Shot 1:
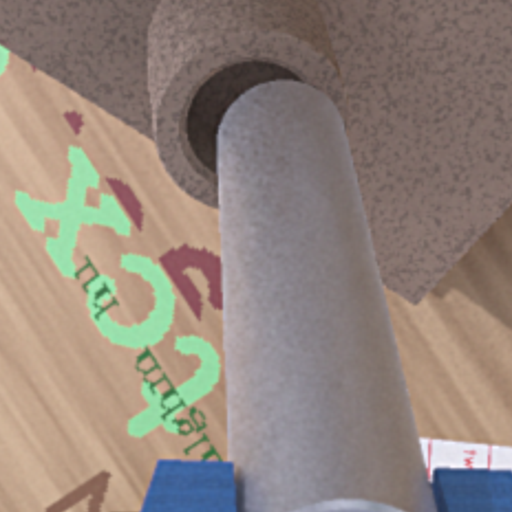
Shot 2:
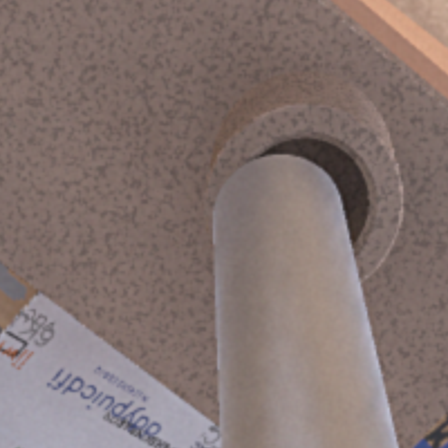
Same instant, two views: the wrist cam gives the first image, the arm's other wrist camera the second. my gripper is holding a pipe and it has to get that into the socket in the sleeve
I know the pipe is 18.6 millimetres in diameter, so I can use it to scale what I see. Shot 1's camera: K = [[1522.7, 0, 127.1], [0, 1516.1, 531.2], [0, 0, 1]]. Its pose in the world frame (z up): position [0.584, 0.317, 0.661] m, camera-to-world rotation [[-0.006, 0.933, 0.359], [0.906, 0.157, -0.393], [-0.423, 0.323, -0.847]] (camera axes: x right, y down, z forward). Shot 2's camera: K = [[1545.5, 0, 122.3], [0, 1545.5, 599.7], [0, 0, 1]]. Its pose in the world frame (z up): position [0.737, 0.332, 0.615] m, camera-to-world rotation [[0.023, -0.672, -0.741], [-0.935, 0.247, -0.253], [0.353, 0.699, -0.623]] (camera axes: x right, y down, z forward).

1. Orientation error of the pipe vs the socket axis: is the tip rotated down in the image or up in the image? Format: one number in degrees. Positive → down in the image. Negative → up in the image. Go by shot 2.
-6
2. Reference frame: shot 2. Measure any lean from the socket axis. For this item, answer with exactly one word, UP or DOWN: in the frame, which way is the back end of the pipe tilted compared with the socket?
DOWN
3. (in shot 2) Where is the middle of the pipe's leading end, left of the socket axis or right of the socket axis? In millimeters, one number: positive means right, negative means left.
-3.7
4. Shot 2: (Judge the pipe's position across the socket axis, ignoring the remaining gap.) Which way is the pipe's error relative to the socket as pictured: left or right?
Left
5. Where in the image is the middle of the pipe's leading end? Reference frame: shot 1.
x=281, y=143
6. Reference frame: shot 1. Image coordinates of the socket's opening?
x=252, y=126
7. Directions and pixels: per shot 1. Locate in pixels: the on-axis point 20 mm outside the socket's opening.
x=265, y=191
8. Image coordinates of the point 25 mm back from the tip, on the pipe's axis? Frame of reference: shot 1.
x=290, y=210
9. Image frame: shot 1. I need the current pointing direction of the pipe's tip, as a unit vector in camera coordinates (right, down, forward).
[0.03, -0.56, 0.82]
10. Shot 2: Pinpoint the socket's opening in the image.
x=302, y=207
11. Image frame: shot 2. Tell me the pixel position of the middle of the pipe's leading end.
x=277, y=218
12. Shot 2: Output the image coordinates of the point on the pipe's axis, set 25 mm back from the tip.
x=286, y=287
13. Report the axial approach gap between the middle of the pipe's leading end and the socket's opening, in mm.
6.3
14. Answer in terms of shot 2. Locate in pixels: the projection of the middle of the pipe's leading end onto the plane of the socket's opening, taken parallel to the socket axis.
x=277, y=207
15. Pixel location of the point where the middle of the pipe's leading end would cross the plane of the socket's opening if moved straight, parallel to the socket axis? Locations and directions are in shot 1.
x=276, y=124
